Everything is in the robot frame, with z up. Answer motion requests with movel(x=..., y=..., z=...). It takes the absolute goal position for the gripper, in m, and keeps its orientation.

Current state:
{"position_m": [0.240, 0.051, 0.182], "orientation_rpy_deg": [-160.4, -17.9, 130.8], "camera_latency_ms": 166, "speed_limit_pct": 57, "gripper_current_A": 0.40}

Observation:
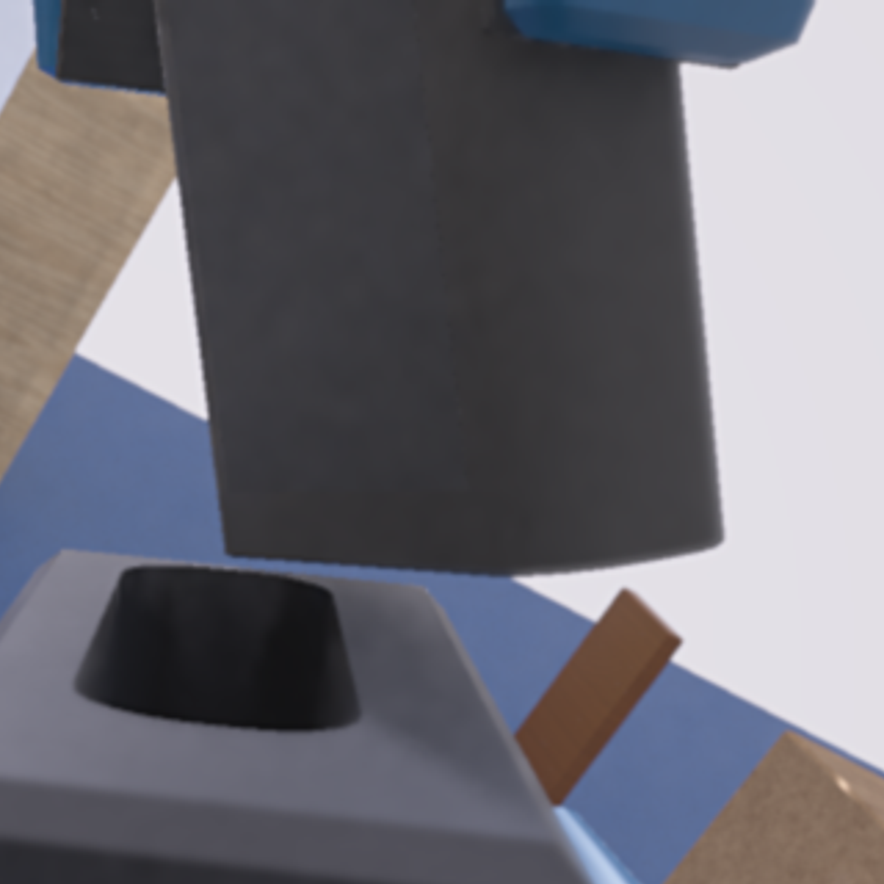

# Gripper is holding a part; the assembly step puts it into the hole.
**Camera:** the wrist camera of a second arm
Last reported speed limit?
57%
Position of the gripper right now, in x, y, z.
[0.240, 0.051, 0.182]
